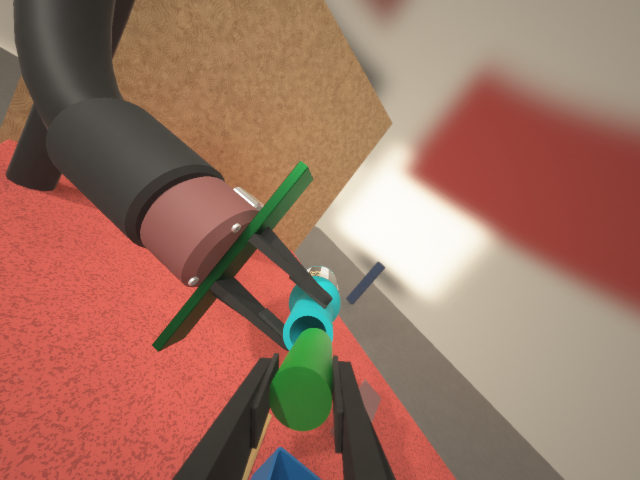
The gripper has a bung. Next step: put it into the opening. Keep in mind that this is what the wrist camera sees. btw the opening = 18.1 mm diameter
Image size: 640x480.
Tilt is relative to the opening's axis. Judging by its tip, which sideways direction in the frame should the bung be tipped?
Left
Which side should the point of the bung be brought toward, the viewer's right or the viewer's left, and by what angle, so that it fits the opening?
The viewer's left, 4°
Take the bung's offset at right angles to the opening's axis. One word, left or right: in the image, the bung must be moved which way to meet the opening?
left
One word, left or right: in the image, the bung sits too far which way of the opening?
right
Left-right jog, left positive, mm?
3.8 mm
